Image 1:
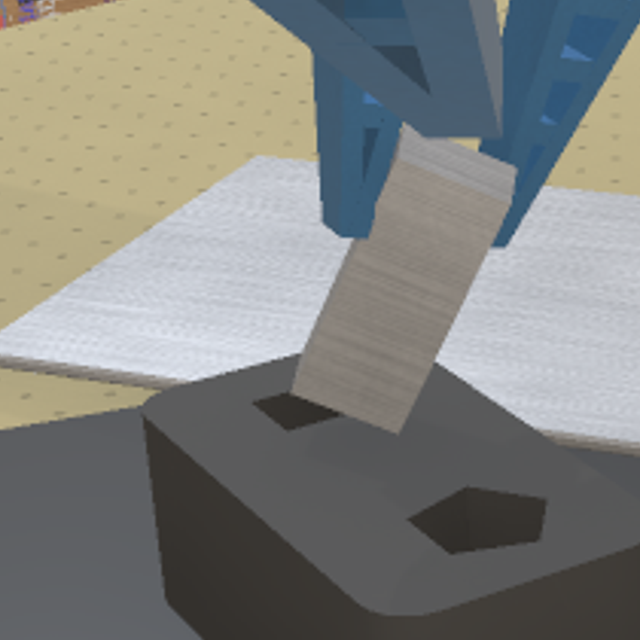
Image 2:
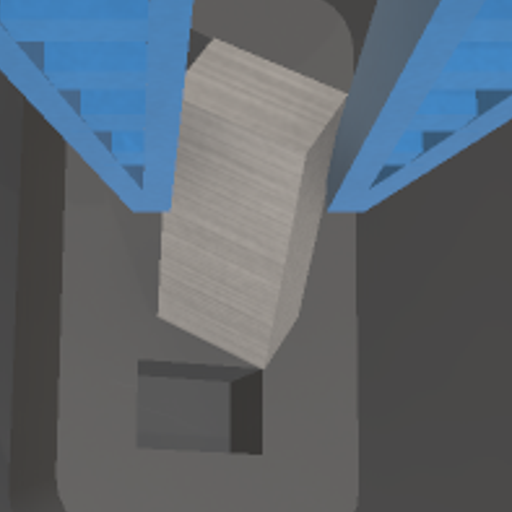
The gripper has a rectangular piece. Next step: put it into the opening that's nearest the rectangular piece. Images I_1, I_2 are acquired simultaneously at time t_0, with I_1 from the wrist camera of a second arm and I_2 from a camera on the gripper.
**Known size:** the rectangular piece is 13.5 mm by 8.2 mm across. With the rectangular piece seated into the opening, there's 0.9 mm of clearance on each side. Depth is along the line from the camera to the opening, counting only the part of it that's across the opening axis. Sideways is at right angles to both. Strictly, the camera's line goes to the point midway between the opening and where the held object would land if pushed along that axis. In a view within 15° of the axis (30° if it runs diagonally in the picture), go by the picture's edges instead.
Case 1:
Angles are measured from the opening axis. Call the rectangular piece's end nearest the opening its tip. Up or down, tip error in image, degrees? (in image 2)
Down 27°
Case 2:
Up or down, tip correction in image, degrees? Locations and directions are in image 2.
Up 27°
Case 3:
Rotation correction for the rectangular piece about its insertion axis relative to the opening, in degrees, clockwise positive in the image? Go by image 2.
-33
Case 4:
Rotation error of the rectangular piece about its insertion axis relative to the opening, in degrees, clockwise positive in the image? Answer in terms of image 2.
+33
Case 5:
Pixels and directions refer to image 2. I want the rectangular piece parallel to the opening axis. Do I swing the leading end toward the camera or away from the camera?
Toward
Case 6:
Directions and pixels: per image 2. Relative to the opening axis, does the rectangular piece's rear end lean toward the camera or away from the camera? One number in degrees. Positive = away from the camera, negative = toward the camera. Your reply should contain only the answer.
-4
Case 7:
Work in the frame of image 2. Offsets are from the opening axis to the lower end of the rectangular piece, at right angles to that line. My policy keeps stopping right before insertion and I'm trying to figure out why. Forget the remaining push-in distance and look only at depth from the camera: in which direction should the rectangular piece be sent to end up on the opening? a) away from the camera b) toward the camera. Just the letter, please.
b
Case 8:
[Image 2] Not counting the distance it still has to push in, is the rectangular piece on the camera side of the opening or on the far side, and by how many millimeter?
On the far side, 6 mm.
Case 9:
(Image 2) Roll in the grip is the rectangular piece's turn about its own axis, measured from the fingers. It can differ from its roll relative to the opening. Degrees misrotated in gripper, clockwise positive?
+31°
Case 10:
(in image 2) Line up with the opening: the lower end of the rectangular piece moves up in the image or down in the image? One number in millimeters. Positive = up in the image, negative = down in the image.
-8
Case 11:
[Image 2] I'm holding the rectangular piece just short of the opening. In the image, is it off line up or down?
up
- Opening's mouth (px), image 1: (325, 400)
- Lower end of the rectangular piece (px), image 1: (349, 394)
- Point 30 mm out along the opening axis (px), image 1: (305, 169)
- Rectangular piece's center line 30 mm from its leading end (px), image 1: (442, 195)
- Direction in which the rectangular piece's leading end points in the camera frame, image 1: [-0.42, 0.73, 0.54]
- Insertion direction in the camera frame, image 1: [0.02, 0.89, 0.45]
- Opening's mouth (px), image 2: (200, 407)
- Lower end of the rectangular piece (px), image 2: (227, 316)
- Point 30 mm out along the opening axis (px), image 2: (315, 364)
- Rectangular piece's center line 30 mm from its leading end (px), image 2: (253, 130)
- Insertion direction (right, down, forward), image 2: [-0.29, 0.16, 0.94]
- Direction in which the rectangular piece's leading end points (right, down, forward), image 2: [-0.01, 0.53, 0.85]
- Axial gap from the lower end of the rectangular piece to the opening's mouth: 5 mm
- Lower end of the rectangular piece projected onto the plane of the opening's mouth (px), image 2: (212, 325)
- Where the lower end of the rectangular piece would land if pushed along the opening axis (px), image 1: (352, 431)
